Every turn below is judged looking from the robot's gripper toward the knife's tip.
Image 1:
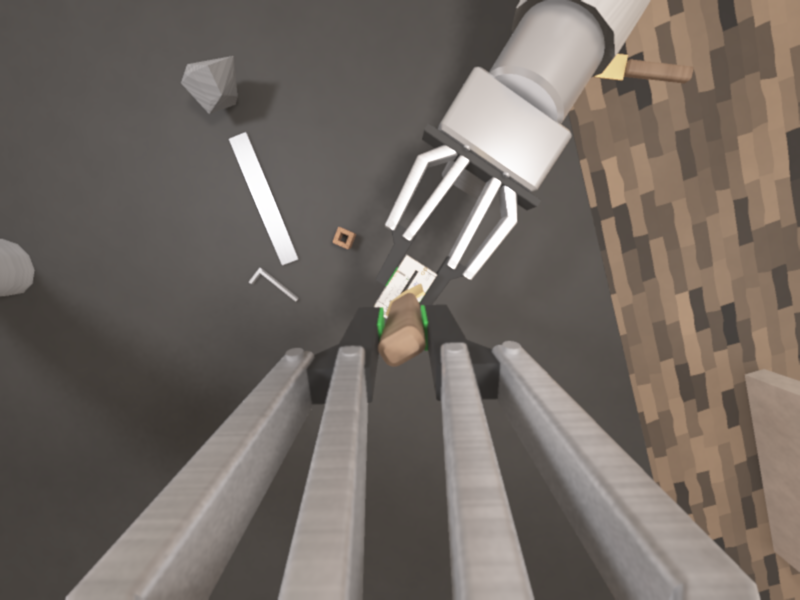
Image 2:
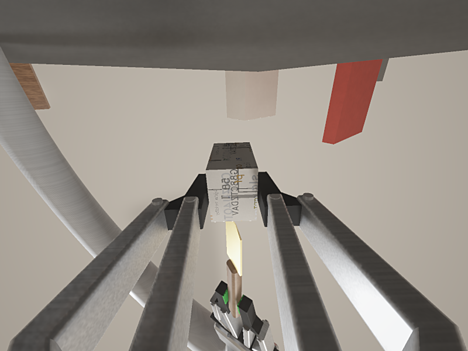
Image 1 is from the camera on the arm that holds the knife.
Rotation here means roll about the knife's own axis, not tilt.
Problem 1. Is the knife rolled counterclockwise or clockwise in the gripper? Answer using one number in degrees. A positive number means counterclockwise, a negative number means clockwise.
29
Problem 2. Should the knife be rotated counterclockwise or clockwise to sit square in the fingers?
Clockwise
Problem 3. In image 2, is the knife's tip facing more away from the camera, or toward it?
Toward
